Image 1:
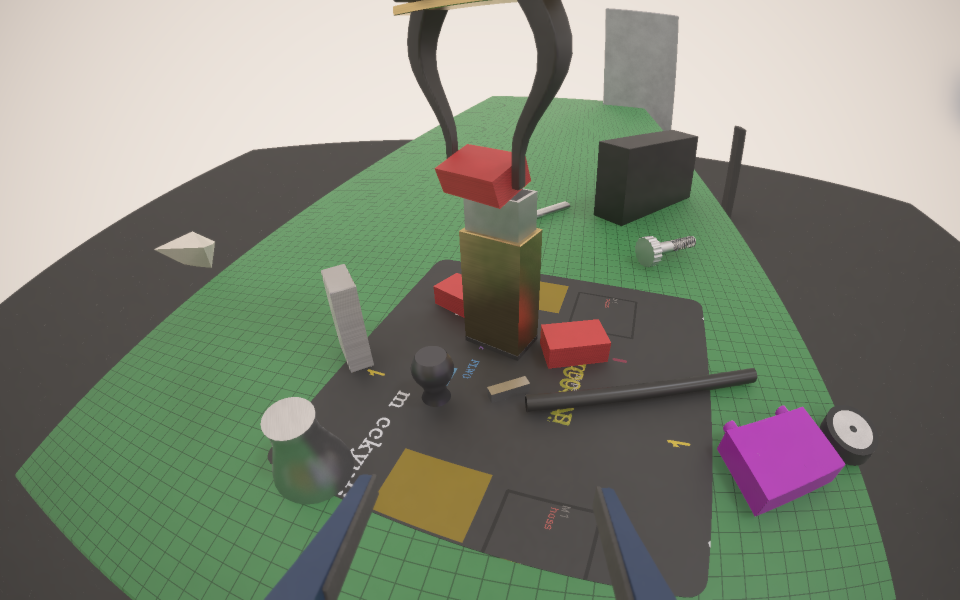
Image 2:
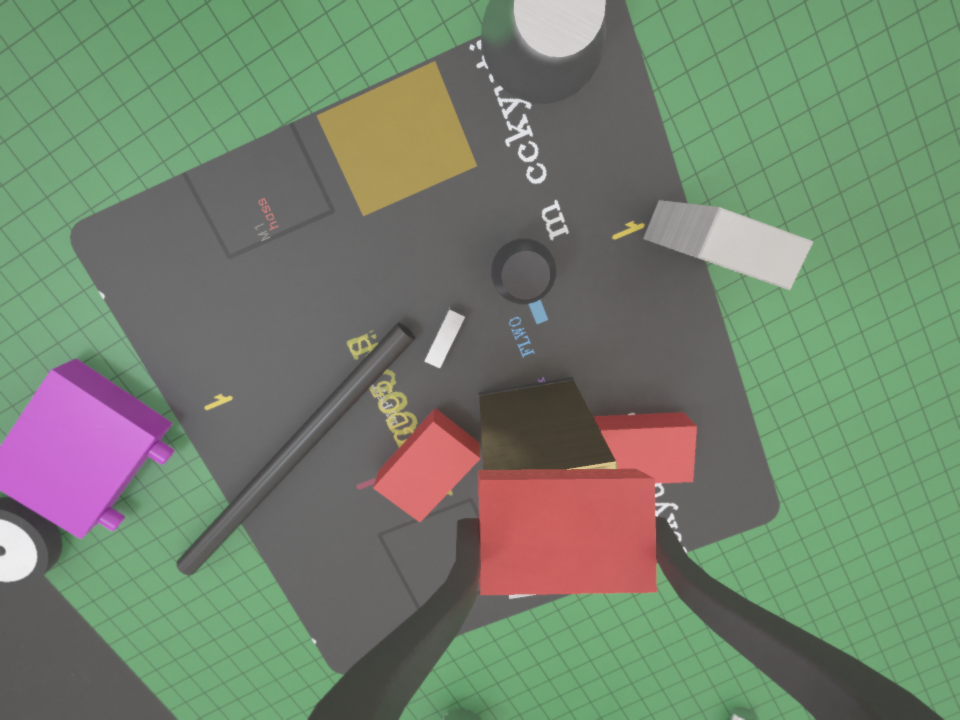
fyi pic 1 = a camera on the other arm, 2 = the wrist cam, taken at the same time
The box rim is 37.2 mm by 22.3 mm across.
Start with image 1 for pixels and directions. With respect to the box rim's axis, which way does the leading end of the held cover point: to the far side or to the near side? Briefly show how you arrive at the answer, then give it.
If it were straight, the held cover would be seen about 72° from end-on
It's seen about 59° from end-on
Its tail end leans 72 - 59 = 13° to the near side, so its leading end points to the far side
Answer: Far side
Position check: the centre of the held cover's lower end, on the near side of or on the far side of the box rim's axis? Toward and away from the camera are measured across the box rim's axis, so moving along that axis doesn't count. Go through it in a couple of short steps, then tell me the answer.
Image 1: leading end at (486, 186), box rim at (500, 191)
Image 2: leading end at (557, 520), box rim at (567, 556)
Let g be the gap along the axis, d the offset away from image 1's camera, and s the offset to the right in image 1
s ≈ -7.7 mm
In image 1 it looks 2.5 mm out along the axis: 0.95 g + 0.33 d + 0.01 s = 2.5
In image 2 it looks -9.3 mm out along the axis: 0.59 g + 0.72 d + 0.37 s = -9.3
Solving: g = 8.1 mm, d = -15.6 mm
Answer: Near side
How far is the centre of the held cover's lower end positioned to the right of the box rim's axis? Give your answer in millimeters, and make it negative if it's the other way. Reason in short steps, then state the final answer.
Leading end at (486, 186), box rim at (500, 191)
Gap along the axis ≈ 8.0 mm
Pushed straight on, it lands at (486, 200)
Its miss has a component of 13.6 px left
Scale that way ≈ 1.77 px/mm
Offset = 13.6 / 1.77 = 7.7 mm
Answer: -7.7
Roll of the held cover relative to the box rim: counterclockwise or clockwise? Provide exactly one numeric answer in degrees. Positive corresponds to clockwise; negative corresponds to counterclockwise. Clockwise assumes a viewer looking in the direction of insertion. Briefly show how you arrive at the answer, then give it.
Across its leading end, its midline runs from (470, 200) to (501, 174)
Matched to the box rim, that would run from (473, 201) to (498, 173)
So it's rolled about 10° clockwise
Answer: +10
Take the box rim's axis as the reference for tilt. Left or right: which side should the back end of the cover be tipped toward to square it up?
Right
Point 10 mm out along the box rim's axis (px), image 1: (499, 174)
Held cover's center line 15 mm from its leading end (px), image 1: (479, 163)
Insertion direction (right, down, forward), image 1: [0.03, 0.83, 0.55]
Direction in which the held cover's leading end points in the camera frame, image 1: [0.25, 0.66, 0.71]
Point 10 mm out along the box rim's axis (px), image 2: (573, 578)
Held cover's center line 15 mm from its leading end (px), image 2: (567, 534)
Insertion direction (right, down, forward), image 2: [-0.02, -0.29, 0.96]
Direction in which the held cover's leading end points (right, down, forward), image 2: [-0.02, 0.04, 1.00]
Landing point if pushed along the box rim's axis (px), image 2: (553, 504)
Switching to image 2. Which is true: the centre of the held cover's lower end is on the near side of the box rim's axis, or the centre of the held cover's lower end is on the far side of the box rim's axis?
Near side
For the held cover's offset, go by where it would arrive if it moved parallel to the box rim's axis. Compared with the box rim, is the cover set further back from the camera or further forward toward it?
Further forward
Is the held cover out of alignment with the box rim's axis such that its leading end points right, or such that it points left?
Left
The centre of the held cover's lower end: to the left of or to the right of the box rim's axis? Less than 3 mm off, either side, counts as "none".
none
